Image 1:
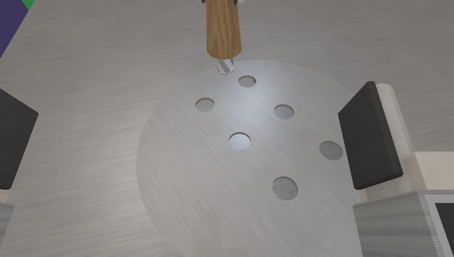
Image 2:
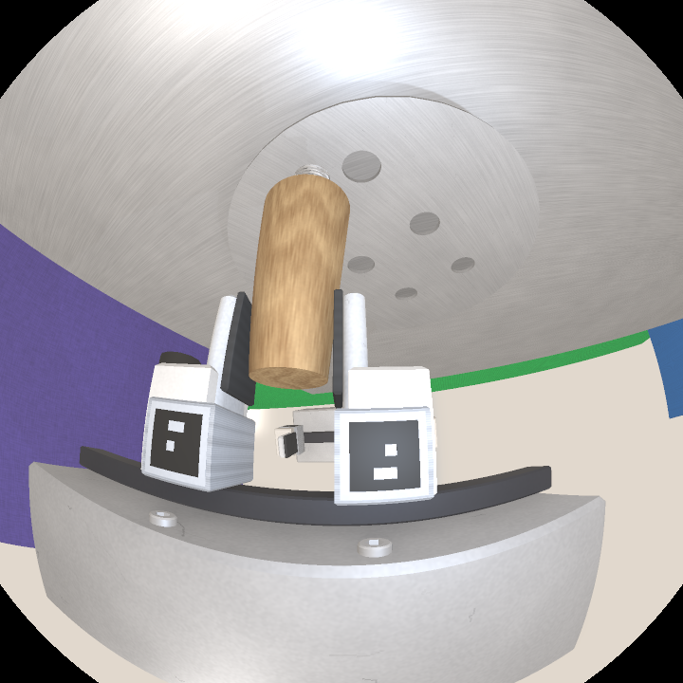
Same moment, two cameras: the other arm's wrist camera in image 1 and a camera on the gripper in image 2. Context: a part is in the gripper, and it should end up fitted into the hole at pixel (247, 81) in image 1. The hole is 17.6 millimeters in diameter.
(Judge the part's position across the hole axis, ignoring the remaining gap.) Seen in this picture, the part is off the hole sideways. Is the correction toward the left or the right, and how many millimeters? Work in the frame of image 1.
Toward the right, 21.2 mm
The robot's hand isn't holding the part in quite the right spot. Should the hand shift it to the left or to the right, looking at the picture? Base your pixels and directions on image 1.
It should shift it to the right.
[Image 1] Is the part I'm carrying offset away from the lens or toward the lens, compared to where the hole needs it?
It's offset away from the lens.
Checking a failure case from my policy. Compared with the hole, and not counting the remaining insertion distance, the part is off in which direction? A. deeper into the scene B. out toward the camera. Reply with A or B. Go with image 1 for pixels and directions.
A
